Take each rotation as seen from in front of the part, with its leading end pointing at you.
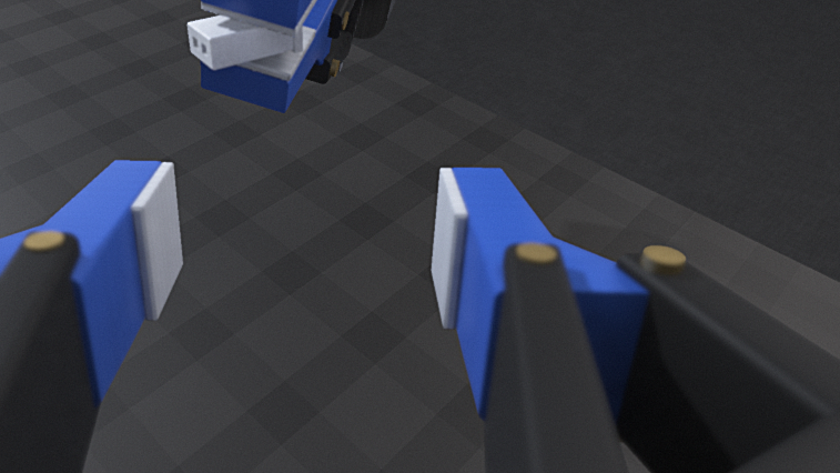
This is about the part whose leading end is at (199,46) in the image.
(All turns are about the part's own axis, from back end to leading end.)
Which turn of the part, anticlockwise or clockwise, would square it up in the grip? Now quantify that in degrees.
clockwise, 16 degrees
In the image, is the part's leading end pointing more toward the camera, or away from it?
toward
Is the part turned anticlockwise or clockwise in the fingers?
anticlockwise
